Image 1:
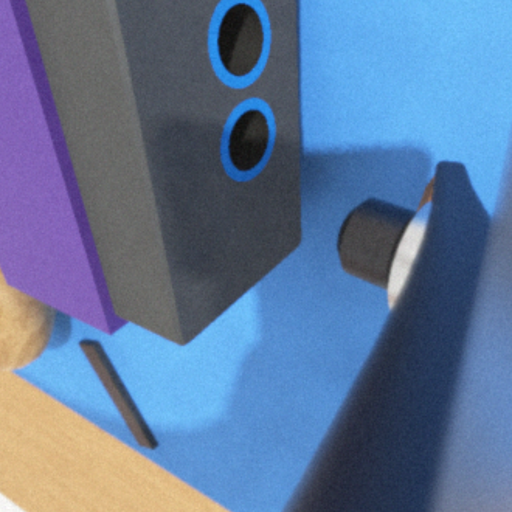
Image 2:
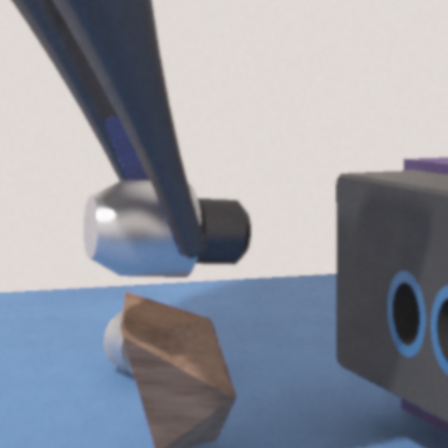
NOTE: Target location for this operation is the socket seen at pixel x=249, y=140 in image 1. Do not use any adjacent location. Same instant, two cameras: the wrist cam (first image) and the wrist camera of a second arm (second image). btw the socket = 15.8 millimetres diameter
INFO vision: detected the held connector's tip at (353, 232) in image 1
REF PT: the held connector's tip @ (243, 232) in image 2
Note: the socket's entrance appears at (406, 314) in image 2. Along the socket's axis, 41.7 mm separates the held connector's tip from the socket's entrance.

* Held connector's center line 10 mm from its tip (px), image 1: (399, 249)
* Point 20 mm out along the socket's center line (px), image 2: (331, 320)
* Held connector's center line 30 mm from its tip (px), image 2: (117, 228)
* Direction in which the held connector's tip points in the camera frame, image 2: [0.93, -0.01, 0.37]
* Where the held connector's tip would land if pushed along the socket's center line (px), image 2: (406, 223)
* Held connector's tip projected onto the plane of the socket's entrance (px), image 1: (183, 175)

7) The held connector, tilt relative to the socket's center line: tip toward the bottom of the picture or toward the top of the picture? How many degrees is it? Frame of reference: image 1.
Up, 2 degrees

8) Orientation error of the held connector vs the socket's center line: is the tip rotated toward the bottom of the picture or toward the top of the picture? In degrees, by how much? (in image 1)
Up, 2 degrees

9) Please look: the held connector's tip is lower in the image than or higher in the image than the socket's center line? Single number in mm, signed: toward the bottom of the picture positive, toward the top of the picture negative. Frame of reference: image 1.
12.3

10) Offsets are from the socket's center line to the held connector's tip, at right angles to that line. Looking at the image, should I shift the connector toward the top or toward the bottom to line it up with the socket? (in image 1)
Shift it toward the top of the image.

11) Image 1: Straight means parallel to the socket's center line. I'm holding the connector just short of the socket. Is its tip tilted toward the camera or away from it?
Away from the camera.

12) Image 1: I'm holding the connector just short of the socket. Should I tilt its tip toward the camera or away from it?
Toward the camera.

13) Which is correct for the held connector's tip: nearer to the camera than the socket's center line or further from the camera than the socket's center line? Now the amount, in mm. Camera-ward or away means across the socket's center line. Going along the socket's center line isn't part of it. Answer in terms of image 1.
Nearer, 18.7 mm

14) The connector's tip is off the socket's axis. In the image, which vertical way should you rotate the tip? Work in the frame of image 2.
Up

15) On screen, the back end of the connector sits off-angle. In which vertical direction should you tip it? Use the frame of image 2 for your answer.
Down
